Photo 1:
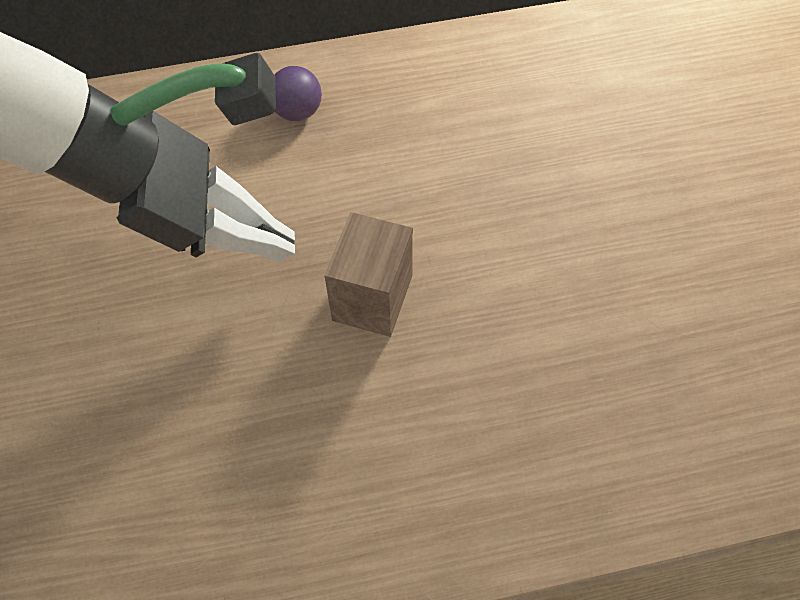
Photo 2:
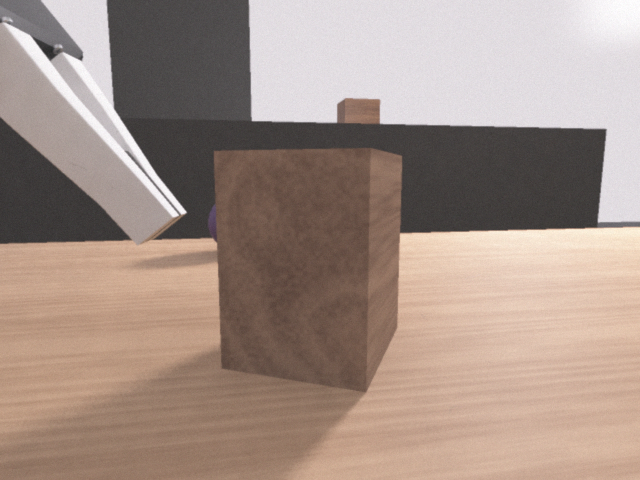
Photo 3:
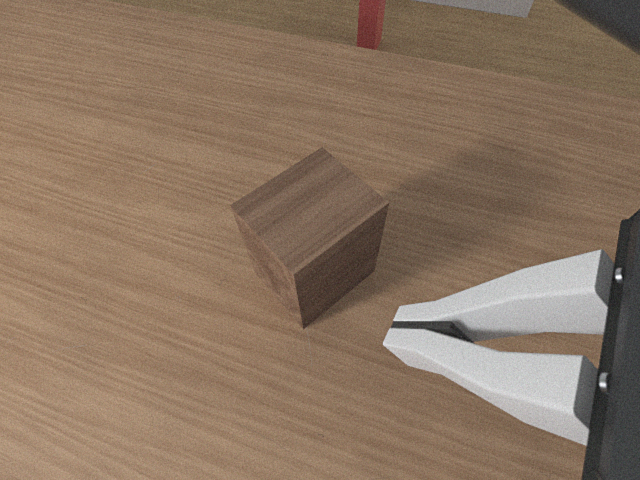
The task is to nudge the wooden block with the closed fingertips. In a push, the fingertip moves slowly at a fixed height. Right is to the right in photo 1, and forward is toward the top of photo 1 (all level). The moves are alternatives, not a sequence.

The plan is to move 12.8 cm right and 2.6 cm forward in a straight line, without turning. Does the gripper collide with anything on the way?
Yes

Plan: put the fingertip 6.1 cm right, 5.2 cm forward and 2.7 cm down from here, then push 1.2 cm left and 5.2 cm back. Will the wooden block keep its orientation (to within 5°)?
No

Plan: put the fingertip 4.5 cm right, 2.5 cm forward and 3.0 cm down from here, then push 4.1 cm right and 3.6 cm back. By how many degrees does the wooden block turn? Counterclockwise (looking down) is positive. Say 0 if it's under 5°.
-42

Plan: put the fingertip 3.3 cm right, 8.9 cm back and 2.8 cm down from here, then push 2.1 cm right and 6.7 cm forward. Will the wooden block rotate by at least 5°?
Yes

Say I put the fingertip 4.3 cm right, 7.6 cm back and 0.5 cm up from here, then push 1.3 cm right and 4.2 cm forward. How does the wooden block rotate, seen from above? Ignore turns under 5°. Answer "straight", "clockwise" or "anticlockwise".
clockwise
